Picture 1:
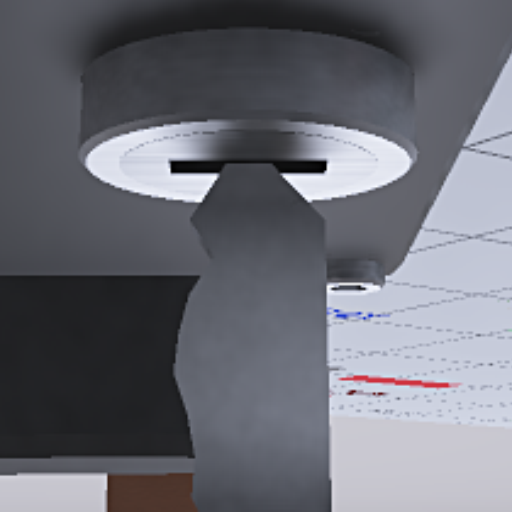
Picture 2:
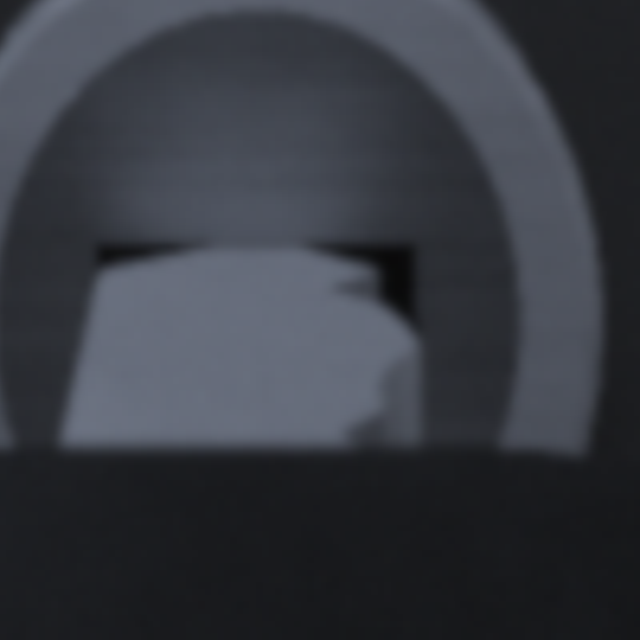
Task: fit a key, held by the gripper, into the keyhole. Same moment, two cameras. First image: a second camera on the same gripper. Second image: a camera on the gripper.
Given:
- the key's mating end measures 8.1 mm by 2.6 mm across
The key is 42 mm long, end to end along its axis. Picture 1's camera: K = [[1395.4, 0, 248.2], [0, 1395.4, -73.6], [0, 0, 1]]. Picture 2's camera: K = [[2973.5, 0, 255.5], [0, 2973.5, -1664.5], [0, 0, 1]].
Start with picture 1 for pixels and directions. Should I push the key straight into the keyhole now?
Yes. It's lined up and straight, so push it straight in.
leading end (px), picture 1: (248, 169)
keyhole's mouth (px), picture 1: (248, 166)
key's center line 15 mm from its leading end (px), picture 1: (248, 464)
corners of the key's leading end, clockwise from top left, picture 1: (226, 163), (271, 163), (270, 175), (226, 175)
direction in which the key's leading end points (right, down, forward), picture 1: [0.00, -0.91, 0.41]
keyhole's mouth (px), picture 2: (256, 309)
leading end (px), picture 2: (256, 303)
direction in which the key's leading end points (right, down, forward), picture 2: [0.00, 0.38, 0.92]
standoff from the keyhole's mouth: 0 mm
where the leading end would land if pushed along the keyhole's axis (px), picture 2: (256, 302)
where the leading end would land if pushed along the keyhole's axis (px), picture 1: (248, 167)
